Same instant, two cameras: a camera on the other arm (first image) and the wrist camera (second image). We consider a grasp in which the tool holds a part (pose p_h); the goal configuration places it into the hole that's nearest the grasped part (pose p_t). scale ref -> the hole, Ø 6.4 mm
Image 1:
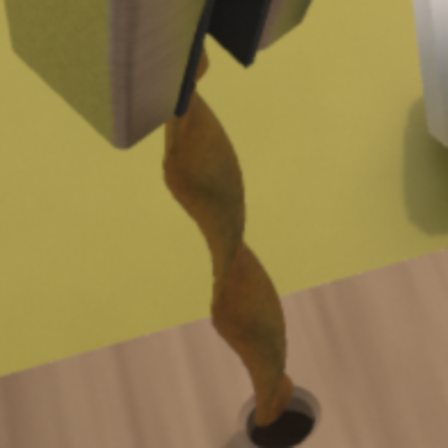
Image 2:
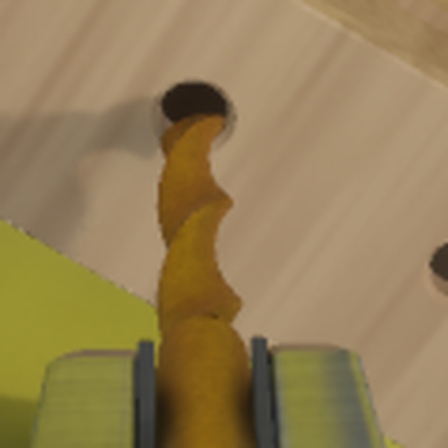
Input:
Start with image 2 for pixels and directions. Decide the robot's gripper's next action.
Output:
Tilt the part's rear end 3° left and 8° away from the camera, pivoting on its leading end. Then push it straight in.
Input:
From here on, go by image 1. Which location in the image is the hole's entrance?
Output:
(279, 418)
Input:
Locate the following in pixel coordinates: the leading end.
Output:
(274, 402)
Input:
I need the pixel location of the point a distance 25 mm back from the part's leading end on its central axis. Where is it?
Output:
(206, 185)
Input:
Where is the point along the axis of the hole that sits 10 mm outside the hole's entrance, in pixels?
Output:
(260, 348)
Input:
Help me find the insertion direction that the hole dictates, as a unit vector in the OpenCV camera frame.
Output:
[0.07, 0.68, 0.73]
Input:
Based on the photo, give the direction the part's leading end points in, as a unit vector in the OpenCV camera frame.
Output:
[0.14, 0.77, 0.63]
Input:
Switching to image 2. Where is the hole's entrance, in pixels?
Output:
(193, 117)
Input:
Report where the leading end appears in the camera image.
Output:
(192, 131)
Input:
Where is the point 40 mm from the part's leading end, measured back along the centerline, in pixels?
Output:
(203, 391)
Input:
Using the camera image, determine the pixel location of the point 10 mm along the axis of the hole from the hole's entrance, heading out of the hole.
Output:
(189, 182)
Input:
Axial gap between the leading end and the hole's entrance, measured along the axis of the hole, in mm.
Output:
2.4 mm
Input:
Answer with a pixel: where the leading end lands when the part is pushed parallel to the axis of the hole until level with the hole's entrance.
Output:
(193, 117)
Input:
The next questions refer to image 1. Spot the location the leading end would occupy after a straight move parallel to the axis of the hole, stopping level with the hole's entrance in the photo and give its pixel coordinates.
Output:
(278, 418)
